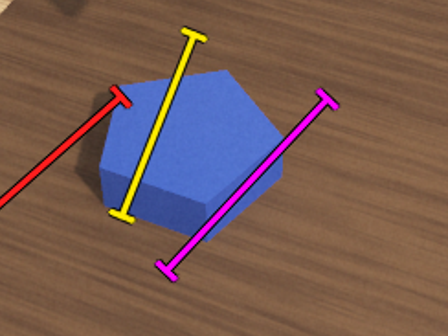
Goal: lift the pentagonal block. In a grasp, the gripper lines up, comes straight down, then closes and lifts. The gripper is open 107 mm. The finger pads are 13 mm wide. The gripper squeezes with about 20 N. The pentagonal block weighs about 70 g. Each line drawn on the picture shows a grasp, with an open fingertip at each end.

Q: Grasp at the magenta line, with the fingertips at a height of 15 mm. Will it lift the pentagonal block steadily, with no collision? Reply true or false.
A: true
